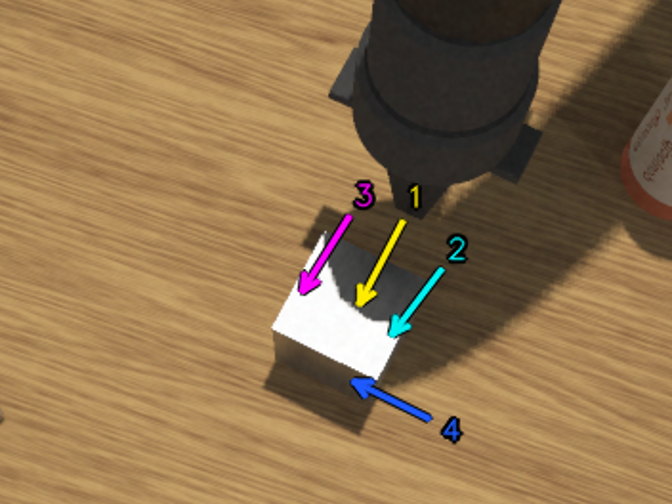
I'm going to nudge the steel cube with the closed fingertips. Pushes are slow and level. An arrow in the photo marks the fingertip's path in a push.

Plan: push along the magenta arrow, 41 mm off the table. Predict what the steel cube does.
It slides, and turns counterclockwise by about 30° (seen from above).
